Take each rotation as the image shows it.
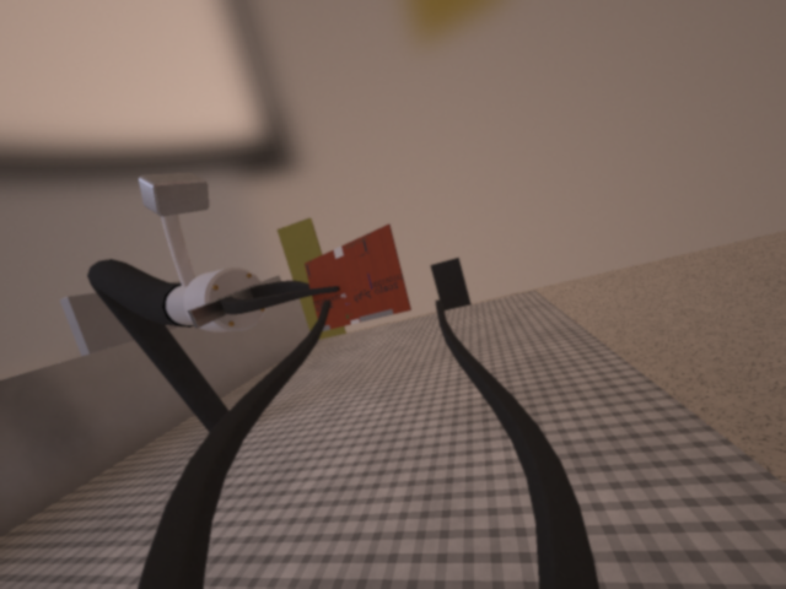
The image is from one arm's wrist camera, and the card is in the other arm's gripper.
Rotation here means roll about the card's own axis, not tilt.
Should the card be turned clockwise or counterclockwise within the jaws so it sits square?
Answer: counterclockwise
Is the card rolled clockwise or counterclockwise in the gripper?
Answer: clockwise
